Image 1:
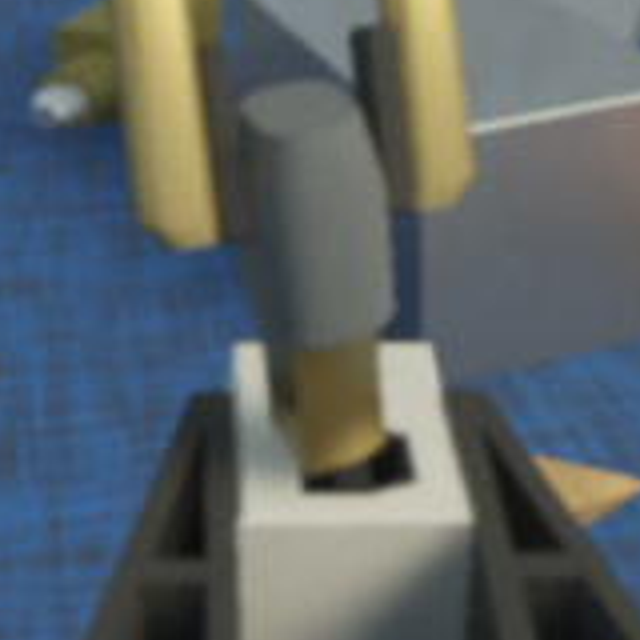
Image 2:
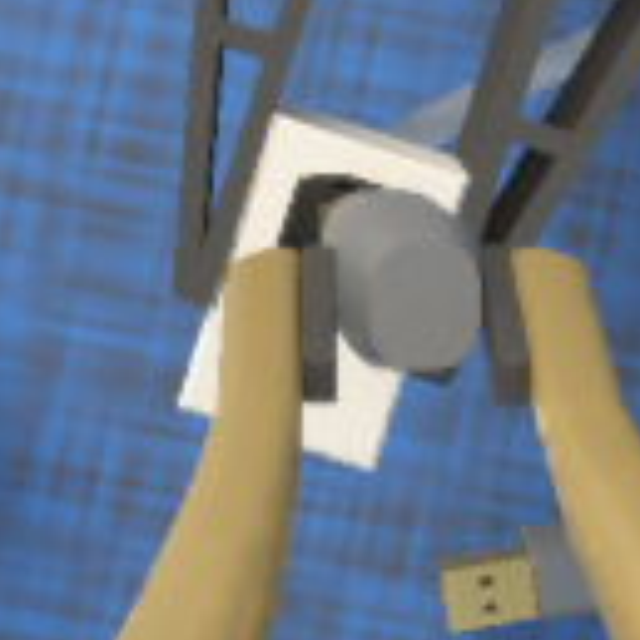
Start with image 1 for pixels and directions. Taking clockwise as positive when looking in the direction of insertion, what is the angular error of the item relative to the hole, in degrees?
-18.4°

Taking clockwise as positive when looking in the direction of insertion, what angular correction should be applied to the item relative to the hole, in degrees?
18.4°

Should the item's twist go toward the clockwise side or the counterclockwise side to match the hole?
clockwise

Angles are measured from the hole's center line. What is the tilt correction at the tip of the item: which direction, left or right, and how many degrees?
Left, 6.1°

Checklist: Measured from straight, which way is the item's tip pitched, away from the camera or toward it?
The tip is pitched 3.3° away from the camera.

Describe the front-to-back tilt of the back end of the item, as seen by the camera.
Leaning toward the camera

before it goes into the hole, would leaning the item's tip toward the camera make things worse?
no

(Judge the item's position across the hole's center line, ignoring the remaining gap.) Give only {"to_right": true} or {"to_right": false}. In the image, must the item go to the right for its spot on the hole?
{"to_right": true}

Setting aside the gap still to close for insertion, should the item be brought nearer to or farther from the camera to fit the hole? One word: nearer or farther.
farther
